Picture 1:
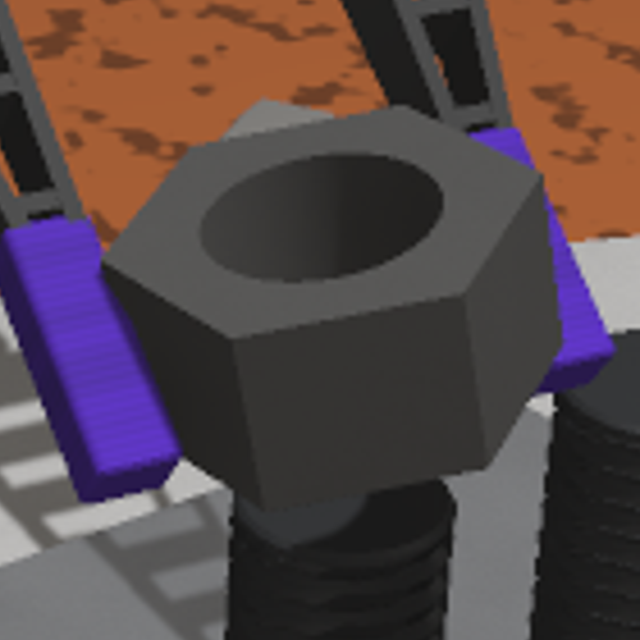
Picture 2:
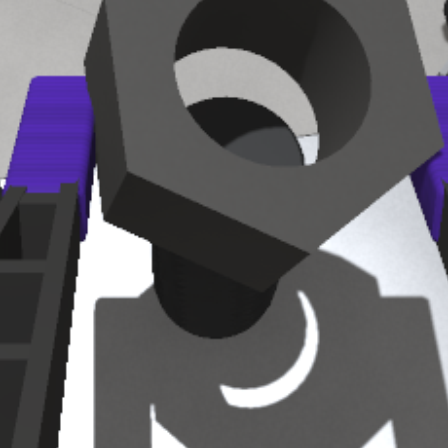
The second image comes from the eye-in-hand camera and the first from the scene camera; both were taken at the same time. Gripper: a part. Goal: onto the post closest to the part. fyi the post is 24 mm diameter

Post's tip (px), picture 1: (344, 495)
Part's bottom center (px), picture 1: (350, 388)
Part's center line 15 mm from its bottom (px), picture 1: (329, 262)
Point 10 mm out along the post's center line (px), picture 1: (349, 412)
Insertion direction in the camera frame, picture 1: [-0.05, 0.82, 0.57]
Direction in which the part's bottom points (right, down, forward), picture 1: [0.15, 0.79, 0.60]
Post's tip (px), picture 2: (227, 165)
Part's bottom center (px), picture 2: (232, 129)
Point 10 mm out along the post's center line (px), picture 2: (230, 138)
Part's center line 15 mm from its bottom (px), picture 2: (262, 86)
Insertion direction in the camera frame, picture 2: [0.00, 0.49, 0.87]
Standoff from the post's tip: 13 mm
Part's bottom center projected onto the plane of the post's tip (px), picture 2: (228, 165)
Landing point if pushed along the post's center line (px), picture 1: (343, 495)
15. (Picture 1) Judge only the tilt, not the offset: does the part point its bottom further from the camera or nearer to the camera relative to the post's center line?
Further
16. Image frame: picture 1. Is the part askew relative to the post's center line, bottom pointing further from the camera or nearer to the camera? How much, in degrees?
3° further
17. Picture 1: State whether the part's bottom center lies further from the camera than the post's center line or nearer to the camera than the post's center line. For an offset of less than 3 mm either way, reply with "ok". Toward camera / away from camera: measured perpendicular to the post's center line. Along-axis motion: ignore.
ok
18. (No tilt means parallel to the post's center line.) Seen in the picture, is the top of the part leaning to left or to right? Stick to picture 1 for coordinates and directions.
left
